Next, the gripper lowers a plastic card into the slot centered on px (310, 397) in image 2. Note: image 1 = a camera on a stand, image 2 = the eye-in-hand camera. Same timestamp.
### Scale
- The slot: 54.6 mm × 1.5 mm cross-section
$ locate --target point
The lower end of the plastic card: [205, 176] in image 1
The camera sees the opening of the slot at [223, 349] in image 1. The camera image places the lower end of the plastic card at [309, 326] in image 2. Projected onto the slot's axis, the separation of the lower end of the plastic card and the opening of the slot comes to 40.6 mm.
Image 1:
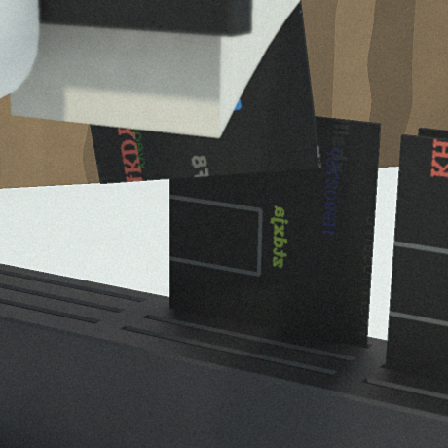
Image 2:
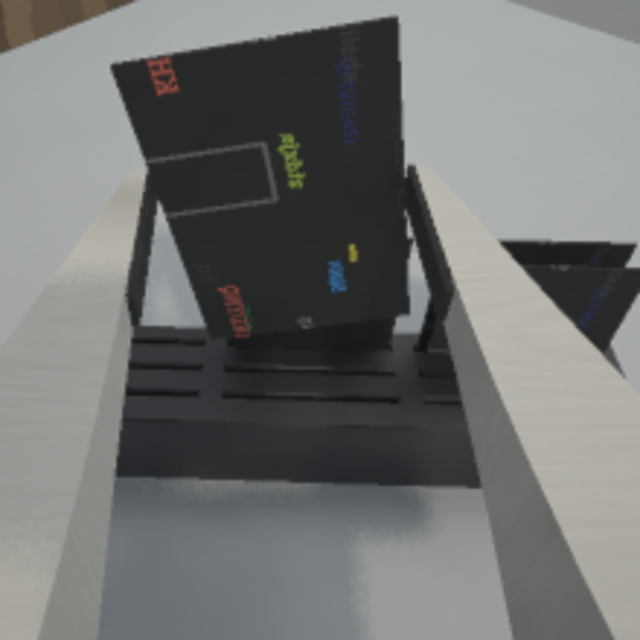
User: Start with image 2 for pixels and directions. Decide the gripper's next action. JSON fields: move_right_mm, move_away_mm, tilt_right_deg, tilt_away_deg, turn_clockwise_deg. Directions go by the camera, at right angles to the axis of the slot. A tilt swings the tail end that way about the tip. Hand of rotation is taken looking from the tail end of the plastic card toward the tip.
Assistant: {"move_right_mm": 2.3, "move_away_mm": 4.6, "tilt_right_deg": 10, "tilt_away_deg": 2, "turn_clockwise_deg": 3}
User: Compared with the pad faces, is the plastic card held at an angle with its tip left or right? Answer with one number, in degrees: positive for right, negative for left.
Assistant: 10.1
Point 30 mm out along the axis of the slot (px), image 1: [225, 221]
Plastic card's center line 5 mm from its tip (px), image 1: [201, 153]
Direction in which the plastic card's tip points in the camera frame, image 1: [0.14, 0.95, 0.28]
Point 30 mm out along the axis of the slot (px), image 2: [316, 338]
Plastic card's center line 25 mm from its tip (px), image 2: [296, 264]
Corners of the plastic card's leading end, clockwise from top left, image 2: [216, 337], [404, 313], [404, 316], [215, 340]
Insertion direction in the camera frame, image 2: [0.00, 0.75, 0.66]
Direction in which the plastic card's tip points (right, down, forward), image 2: [0.17, 0.74, 0.66]
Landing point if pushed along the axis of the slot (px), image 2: [302, 409]
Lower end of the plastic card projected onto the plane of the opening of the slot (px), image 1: [203, 352]
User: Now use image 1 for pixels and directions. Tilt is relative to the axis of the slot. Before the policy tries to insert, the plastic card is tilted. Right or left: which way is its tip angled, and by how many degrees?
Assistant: Right, 9.1 degrees
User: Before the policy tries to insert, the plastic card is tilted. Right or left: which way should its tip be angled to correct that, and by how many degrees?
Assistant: Left, 9.1 degrees
